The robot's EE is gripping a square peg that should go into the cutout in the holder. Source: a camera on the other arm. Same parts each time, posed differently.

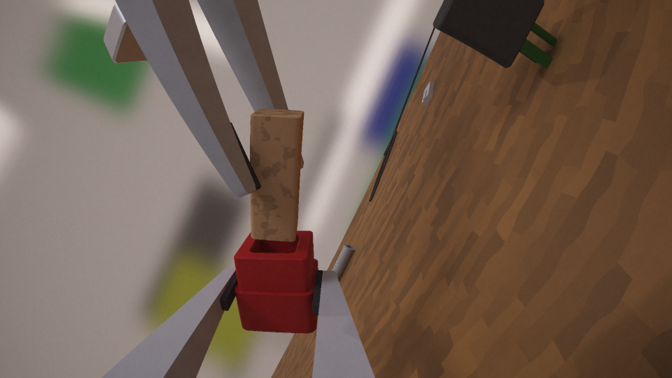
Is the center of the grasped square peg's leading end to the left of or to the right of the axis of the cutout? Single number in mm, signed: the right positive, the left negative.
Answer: +0.2
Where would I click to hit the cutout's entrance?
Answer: (275, 243)
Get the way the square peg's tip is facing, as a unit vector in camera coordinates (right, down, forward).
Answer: [-0.09, 0.93, 0.36]

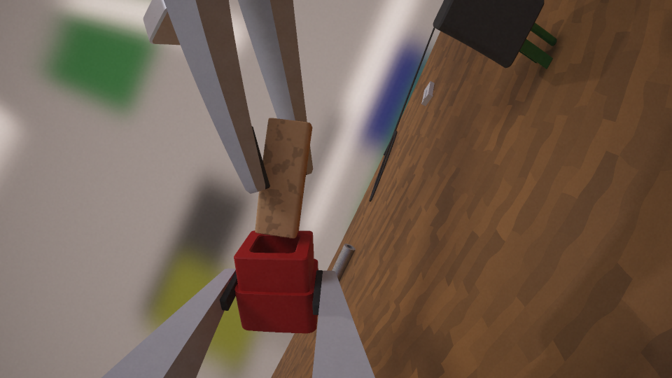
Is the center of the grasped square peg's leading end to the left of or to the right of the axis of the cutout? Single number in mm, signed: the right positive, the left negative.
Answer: +1.1
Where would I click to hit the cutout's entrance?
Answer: (275, 243)
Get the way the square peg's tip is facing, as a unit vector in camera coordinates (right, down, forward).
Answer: [-0.14, 0.99, 0.09]

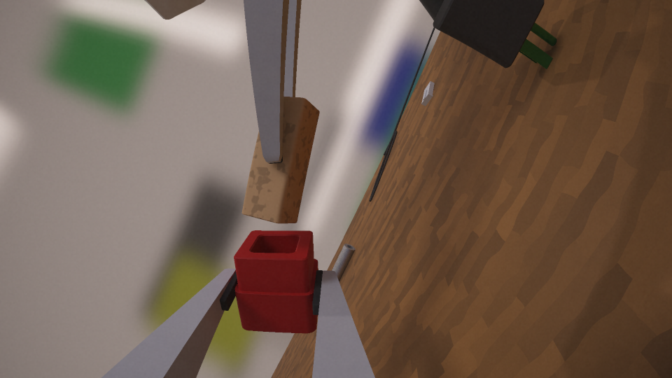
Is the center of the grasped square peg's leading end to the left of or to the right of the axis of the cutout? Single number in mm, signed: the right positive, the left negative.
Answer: -1.3
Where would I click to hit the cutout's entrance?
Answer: (275, 243)
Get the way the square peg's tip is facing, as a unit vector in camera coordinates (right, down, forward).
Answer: [-0.20, 0.98, -0.03]

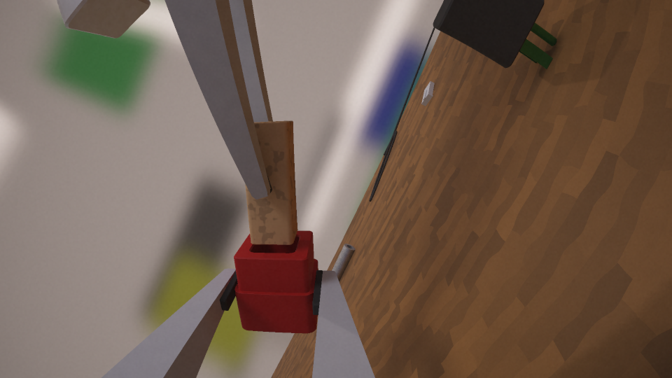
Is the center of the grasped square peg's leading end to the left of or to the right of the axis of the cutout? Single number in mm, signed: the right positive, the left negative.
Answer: 0.0
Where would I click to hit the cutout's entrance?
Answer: (275, 243)
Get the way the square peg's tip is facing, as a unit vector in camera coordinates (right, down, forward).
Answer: [0.01, 0.97, 0.24]

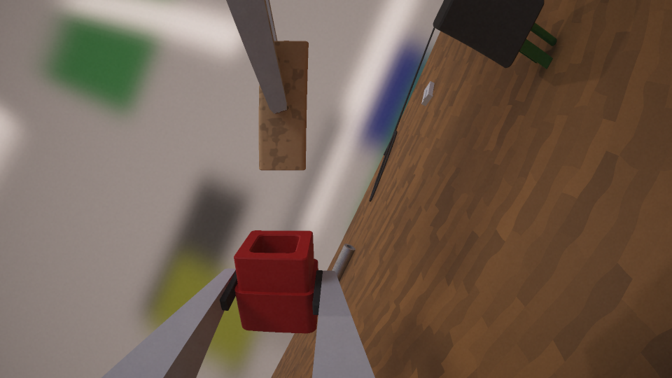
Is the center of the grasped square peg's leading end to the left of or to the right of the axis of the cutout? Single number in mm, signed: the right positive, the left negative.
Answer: +4.4
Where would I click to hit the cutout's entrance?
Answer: (275, 243)
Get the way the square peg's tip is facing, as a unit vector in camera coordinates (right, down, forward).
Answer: [-0.03, 0.97, 0.24]

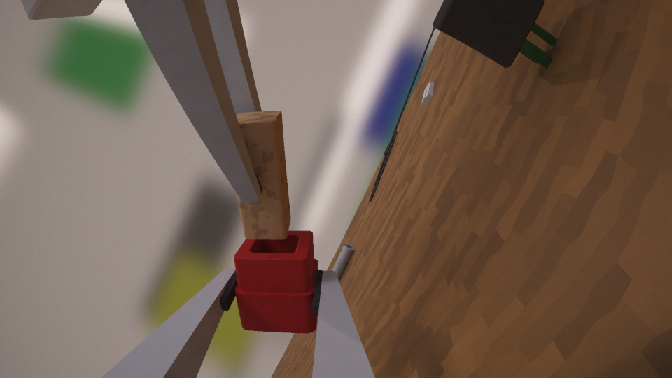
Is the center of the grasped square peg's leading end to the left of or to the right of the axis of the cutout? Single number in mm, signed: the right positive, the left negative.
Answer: -2.0
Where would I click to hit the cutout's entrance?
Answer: (275, 243)
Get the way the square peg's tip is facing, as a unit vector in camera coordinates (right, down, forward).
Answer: [0.02, 0.89, 0.45]

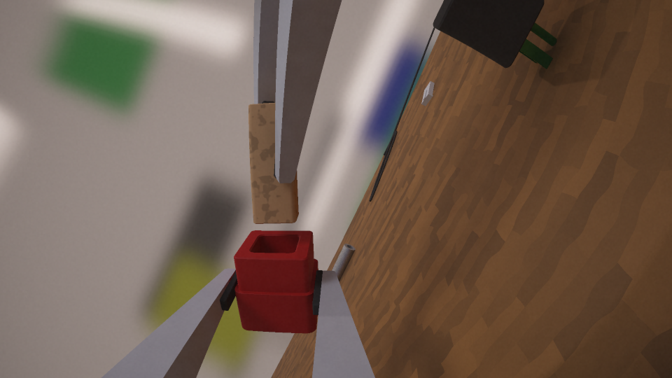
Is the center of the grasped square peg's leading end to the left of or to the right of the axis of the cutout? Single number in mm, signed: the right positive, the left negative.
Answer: +1.2
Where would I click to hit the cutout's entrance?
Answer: (275, 243)
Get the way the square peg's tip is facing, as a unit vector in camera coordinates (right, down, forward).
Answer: [0.03, 0.99, 0.13]

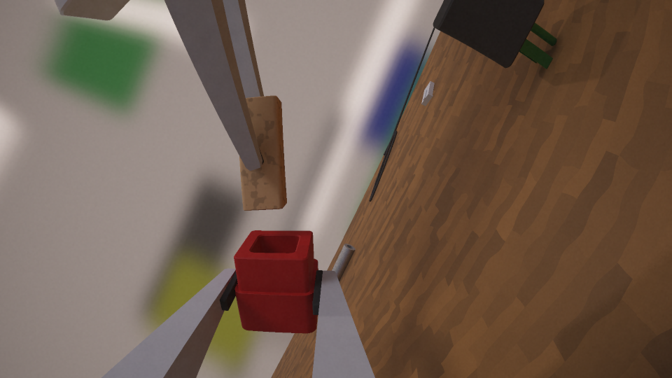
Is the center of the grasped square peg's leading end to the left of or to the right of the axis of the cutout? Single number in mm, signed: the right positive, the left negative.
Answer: -2.4
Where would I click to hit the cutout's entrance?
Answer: (275, 243)
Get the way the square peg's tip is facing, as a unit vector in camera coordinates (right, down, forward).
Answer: [0.05, 0.99, 0.10]
